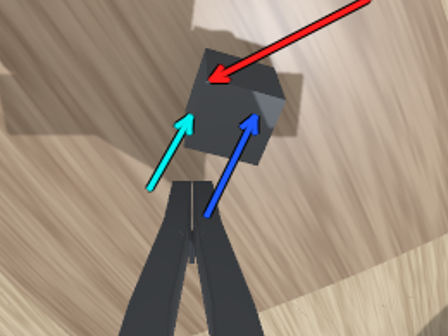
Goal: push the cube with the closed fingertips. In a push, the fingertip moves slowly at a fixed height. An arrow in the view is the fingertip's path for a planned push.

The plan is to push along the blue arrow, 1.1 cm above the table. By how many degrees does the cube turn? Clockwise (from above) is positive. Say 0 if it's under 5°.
-25
